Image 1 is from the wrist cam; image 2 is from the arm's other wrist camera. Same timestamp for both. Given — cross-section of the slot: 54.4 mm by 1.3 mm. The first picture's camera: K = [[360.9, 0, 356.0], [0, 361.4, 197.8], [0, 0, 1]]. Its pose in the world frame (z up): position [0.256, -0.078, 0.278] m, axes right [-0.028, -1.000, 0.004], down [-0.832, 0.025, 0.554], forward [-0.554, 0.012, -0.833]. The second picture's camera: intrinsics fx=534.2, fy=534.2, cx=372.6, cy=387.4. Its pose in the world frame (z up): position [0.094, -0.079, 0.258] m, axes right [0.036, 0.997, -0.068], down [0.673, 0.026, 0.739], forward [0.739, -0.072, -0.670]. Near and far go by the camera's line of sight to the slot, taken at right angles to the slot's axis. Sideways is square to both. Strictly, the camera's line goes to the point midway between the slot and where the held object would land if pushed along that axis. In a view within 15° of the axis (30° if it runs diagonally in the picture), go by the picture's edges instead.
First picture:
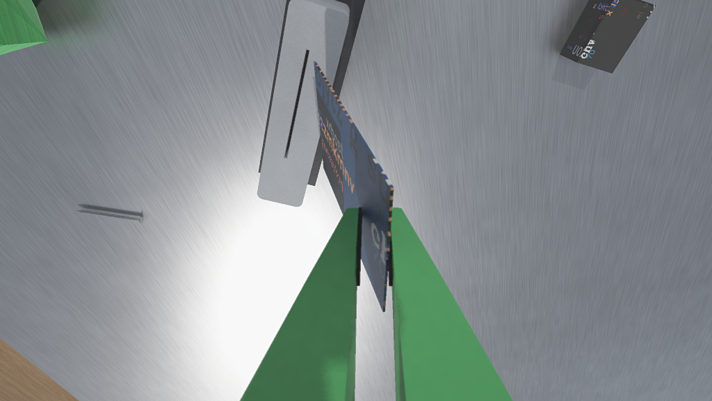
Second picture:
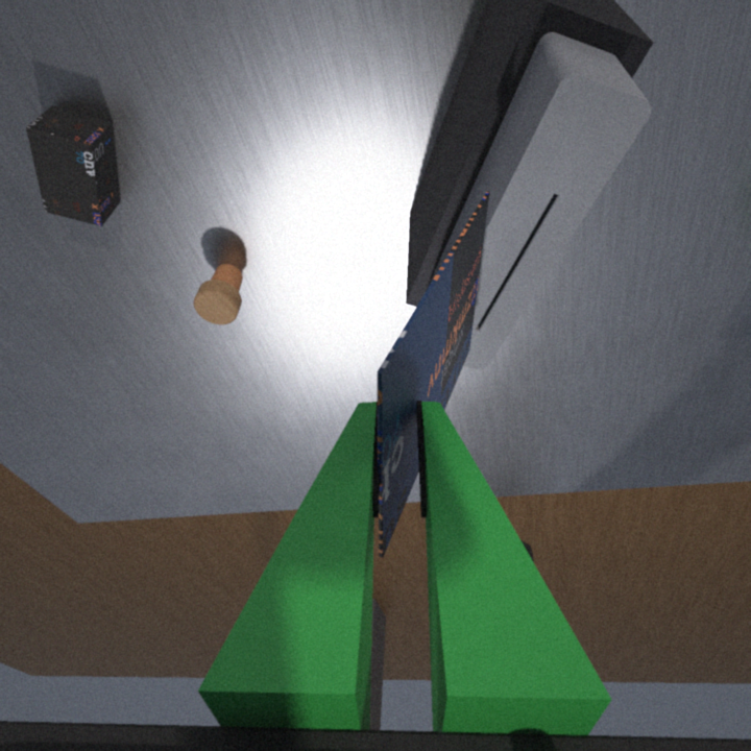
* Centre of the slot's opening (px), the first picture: [295, 108]
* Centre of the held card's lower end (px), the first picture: [319, 120]
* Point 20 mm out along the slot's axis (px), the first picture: [289, 124]
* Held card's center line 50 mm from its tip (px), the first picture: [351, 185]
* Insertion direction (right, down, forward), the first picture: [0.00, -0.55, 0.83]
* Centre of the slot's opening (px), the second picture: [512, 270]
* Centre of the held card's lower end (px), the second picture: [477, 278]
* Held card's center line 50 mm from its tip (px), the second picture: [431, 373]
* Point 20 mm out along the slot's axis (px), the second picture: [519, 310]
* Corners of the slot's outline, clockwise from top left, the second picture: [552, 197], [556, 198], [480, 328], [476, 328]
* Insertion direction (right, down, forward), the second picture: [0.07, -0.74, 0.67]
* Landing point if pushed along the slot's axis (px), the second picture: [475, 262]
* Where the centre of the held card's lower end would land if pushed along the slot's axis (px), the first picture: [321, 113]
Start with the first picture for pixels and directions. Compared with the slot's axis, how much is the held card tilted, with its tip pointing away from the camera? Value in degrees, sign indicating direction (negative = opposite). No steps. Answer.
-1
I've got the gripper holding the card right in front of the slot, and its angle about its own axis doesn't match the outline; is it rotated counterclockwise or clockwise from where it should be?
It's rotated 18° counterclockwise from where it should be.
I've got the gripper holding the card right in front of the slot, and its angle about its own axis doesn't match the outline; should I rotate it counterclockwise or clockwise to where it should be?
Rotate it 18° clockwise.
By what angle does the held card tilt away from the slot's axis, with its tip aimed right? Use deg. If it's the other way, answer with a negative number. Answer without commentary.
-19
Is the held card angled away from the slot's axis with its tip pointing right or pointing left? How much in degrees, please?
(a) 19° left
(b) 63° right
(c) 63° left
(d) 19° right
a
